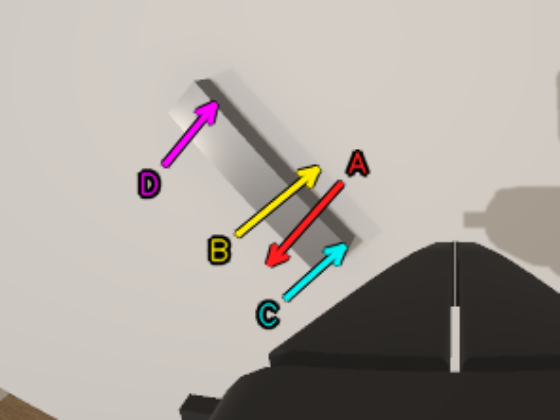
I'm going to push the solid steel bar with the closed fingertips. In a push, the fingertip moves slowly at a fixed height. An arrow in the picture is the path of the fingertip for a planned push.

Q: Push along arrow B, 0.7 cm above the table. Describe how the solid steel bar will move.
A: It slides, and turns counterclockwise by about 40° (seen from above).
